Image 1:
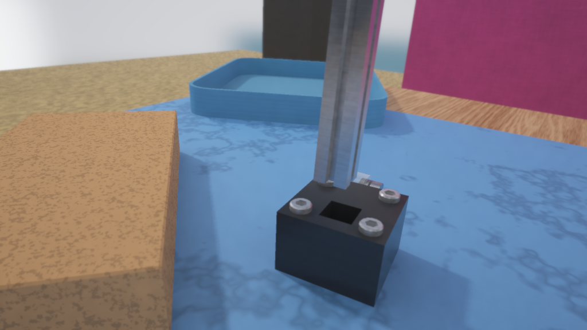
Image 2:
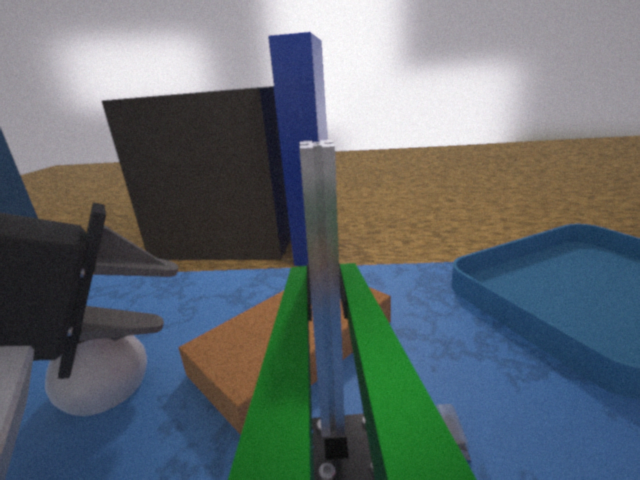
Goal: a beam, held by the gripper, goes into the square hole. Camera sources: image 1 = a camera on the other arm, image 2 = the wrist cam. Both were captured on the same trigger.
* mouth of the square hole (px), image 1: [340, 212]
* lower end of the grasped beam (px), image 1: [335, 178]
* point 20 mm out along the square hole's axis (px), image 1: [347, 151]
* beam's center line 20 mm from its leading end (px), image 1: [344, 113]
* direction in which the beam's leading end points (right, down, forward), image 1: [-0.08, 0.92, 0.40]
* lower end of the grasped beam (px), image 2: [332, 425]
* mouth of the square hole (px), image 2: [336, 448]
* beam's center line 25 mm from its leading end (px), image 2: [330, 383]
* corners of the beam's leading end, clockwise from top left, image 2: [320, 416], [342, 415], [345, 435], [321, 436]
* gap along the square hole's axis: 11.0 mm
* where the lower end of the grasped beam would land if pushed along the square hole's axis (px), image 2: [334, 442]
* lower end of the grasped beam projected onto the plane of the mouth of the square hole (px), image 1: [332, 210]
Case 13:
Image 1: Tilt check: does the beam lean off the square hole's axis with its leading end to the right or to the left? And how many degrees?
left, 2 deg
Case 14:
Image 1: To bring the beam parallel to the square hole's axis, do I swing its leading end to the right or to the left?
right
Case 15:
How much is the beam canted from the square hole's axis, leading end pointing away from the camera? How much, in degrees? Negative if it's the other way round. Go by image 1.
-1
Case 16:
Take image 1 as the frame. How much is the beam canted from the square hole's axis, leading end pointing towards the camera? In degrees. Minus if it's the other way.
1
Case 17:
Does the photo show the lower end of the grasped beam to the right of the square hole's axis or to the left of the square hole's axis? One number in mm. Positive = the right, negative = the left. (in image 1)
-2.7
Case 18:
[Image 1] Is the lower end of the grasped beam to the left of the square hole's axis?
yes
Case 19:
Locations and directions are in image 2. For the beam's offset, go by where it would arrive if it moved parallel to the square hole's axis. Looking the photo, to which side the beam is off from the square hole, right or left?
Left
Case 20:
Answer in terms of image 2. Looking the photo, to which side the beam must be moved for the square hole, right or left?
Right
